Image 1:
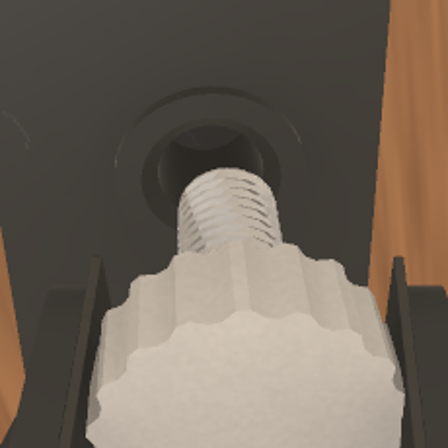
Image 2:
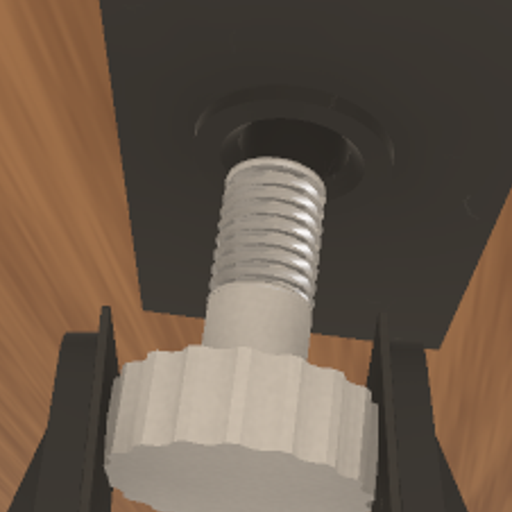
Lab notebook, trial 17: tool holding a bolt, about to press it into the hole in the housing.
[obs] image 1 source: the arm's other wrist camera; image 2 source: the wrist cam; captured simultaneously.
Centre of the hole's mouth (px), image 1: [211, 180]
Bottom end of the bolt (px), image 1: [226, 207]
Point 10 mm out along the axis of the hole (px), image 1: [216, 225]
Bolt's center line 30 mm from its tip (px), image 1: [244, 379]
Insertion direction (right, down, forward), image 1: [-0.11, -0.53, 0.84]
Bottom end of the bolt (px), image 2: [276, 184]
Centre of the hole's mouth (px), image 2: [292, 163]
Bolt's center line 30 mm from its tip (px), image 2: [245, 425]
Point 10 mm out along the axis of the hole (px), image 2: [282, 236]
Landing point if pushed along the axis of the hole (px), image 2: [280, 154]
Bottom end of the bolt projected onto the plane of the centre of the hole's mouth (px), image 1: [224, 189]
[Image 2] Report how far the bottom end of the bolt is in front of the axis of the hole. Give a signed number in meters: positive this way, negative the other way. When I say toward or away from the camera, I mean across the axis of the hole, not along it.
0.0014
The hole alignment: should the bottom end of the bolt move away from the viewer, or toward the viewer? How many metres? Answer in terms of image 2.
Away, 0.0014 m
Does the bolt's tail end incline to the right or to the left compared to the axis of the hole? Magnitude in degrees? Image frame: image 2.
Right, 1 degree
